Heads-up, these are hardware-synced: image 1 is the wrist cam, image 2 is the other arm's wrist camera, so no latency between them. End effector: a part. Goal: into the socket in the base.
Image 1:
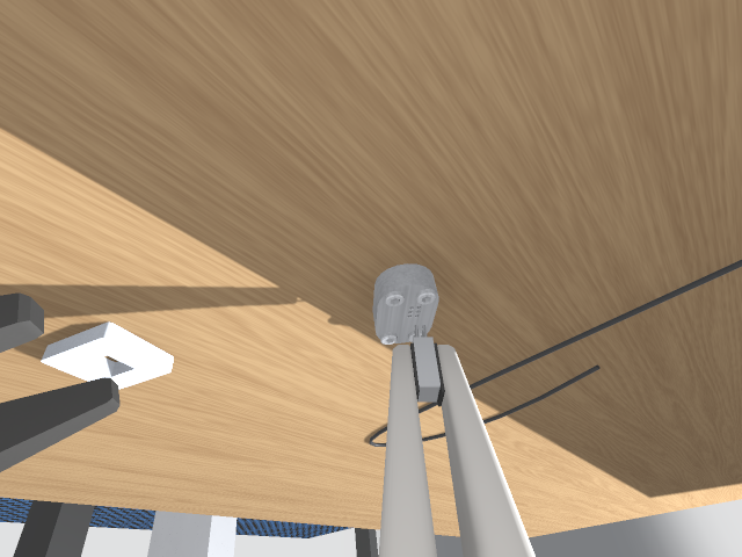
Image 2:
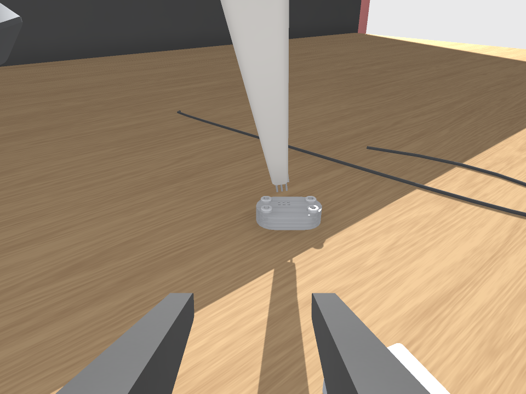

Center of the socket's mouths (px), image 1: (414, 312)
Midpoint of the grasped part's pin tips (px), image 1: (419, 330)
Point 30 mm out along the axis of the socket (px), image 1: (431, 396)
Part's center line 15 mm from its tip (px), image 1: (424, 369)
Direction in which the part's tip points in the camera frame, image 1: [-0.01, -0.68, 0.73]
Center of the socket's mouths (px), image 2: (283, 203)
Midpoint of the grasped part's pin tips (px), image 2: (281, 189)
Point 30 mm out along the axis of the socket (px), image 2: (285, 151)
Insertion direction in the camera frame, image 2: [-0.01, 0.88, 0.48]
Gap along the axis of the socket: 8 mm
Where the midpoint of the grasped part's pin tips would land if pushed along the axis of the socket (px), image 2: (281, 203)
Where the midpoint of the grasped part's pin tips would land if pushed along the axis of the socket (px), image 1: (414, 310)
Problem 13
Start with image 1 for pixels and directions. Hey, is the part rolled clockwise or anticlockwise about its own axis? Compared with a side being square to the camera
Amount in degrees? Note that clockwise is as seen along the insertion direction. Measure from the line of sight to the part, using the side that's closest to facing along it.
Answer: Unclear from this view: somewhere between 29° clockwise and 1° clockwise. I'd look again from closer, or from another side.
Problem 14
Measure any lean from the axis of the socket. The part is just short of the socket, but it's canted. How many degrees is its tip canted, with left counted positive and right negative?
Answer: -3°
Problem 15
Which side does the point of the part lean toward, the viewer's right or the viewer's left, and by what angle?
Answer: The viewer's right, 3°
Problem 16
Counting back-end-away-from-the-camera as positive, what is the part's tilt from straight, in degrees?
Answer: -9 degrees
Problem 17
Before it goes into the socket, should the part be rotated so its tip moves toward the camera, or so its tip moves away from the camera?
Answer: It should be rotated so its tip moves toward the camera.
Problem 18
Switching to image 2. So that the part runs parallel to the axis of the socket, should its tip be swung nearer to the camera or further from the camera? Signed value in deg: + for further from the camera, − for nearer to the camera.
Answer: -6
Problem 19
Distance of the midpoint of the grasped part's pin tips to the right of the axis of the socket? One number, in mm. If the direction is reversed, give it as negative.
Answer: -1
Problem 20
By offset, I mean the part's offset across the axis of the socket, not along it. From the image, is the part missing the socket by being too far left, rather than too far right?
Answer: Yes
